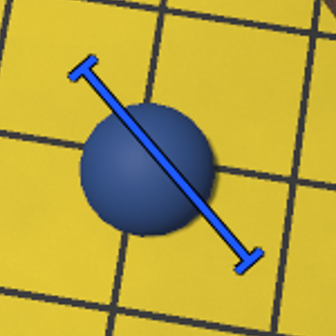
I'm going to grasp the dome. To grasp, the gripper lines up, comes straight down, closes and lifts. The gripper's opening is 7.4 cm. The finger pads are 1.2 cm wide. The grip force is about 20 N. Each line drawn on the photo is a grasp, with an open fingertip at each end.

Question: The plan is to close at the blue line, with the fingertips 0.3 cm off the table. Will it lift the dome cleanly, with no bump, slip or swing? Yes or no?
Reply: Yes
